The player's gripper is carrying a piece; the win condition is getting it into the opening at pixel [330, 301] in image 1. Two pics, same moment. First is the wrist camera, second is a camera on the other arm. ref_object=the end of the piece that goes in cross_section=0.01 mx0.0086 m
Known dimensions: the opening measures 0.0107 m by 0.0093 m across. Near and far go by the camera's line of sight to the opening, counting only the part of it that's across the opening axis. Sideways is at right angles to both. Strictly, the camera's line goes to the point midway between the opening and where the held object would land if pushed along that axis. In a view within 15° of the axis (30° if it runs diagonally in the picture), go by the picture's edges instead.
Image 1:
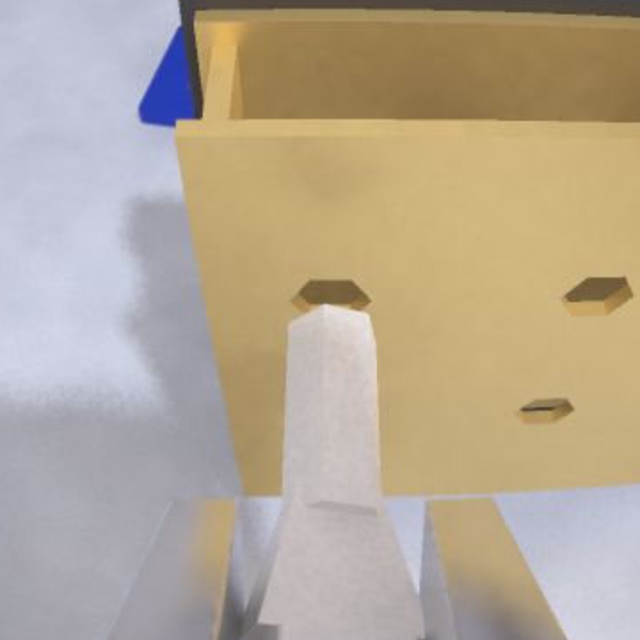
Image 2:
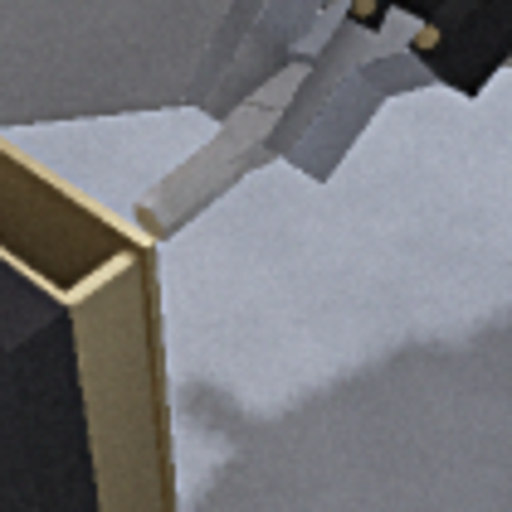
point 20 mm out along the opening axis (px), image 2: (176, 254)
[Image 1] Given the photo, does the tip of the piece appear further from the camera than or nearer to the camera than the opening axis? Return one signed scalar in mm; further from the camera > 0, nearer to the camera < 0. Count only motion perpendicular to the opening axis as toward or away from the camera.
-14.0
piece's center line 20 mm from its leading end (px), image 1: (332, 498)
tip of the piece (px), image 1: (332, 330)
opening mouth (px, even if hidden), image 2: (103, 309)
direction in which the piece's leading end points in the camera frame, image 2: [-0.68, 0.50, -0.54]
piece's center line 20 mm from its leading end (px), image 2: (220, 164)
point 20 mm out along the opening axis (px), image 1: (331, 441)
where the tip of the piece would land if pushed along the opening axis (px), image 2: (97, 259)
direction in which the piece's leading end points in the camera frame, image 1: [0.01, -0.70, 0.71]
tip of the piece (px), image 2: (148, 222)
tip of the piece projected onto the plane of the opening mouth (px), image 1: (331, 234)
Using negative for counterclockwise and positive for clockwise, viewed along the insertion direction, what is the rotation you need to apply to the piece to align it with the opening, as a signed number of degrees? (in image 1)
-19°
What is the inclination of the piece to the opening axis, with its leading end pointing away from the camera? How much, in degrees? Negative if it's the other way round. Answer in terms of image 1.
4
